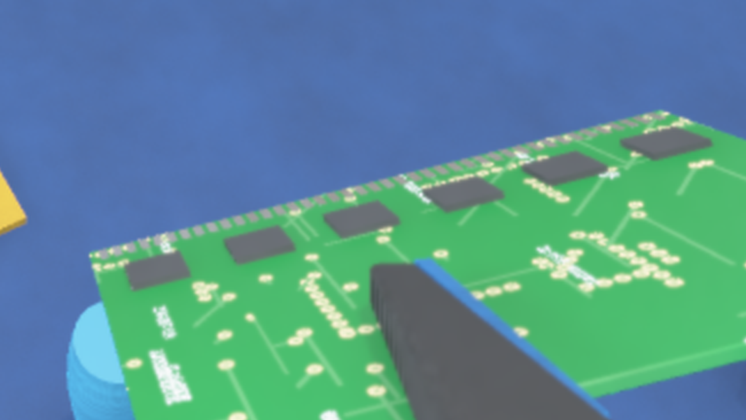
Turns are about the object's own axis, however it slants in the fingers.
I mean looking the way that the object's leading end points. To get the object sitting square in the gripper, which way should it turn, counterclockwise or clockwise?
clockwise
